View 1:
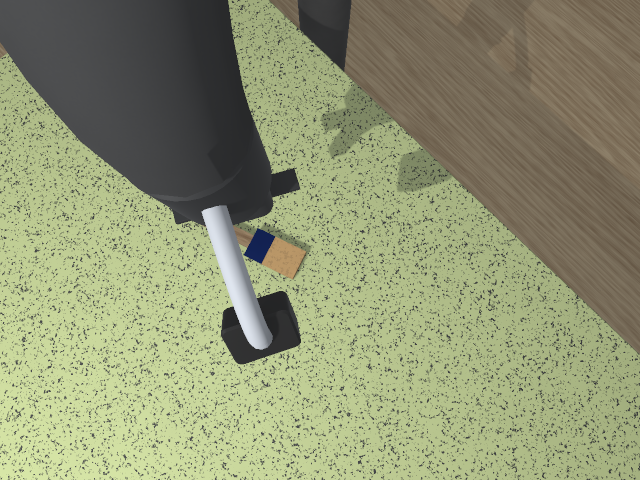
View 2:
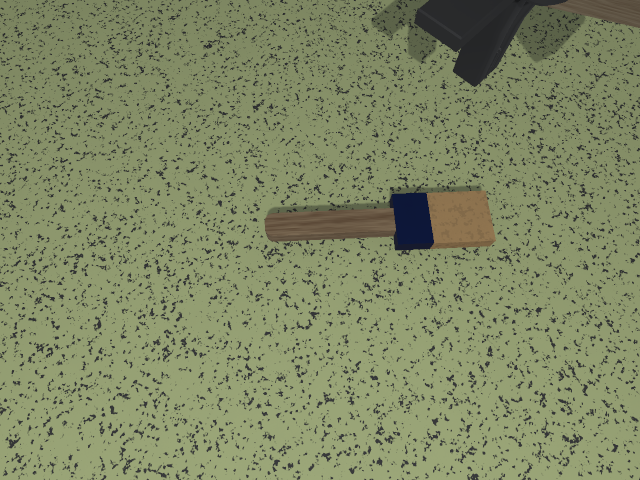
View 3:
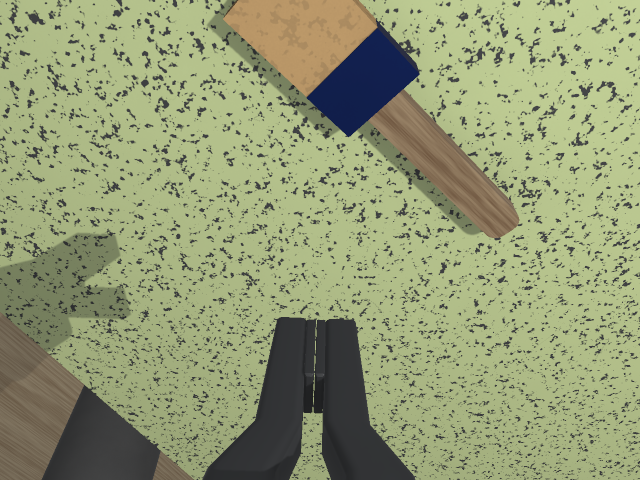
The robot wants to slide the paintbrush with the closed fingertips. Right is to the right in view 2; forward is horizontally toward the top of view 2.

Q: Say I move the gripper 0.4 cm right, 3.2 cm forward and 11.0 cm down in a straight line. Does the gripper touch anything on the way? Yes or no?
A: No
